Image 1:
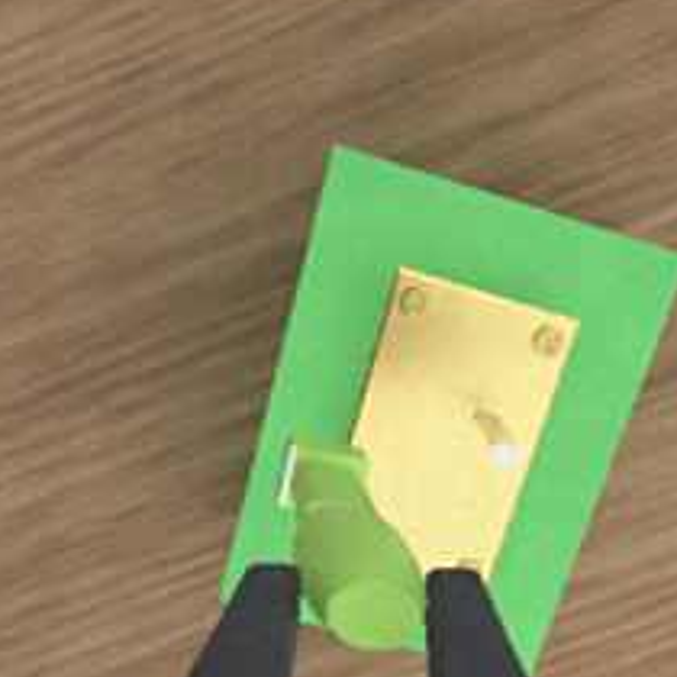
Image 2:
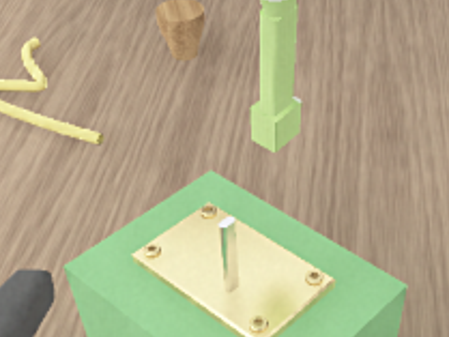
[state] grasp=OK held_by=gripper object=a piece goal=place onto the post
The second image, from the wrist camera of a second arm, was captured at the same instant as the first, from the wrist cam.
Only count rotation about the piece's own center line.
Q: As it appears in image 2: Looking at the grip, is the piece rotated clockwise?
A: yes
